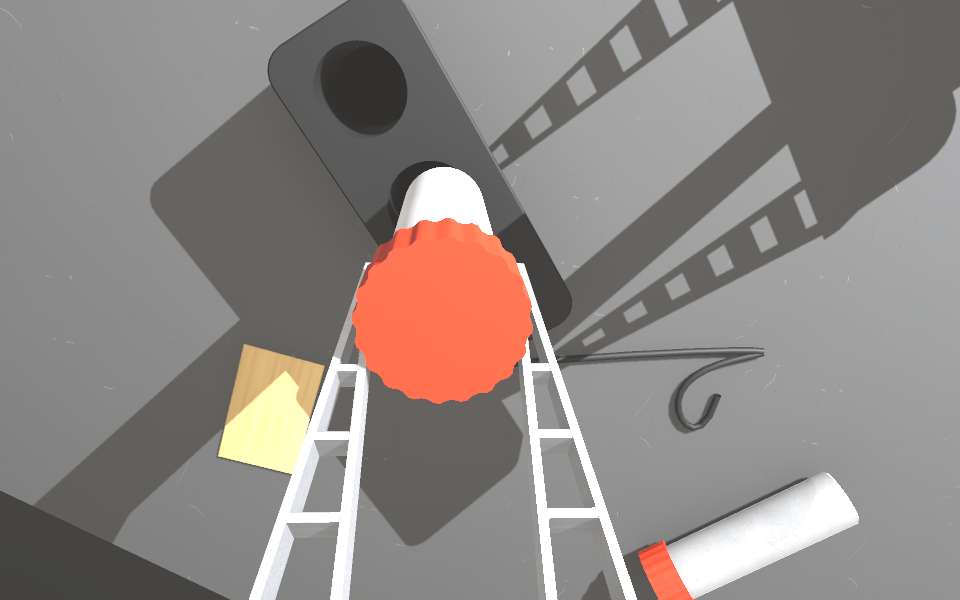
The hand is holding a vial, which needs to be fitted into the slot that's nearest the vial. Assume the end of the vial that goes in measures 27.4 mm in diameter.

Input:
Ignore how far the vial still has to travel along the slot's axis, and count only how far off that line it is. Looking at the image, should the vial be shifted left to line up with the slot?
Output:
Yes

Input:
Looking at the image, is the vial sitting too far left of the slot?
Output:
No

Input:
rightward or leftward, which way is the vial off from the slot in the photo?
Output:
rightward
